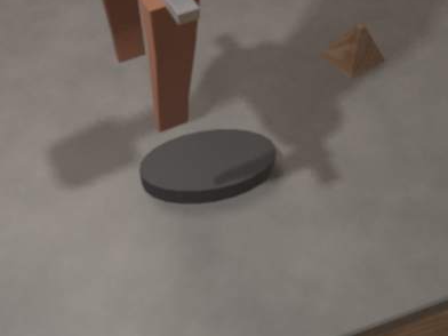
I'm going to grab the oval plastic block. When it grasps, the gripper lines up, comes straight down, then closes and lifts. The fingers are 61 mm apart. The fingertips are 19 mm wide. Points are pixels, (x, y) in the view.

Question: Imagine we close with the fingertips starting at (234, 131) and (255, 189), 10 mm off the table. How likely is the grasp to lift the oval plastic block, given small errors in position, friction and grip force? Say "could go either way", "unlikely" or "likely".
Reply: likely
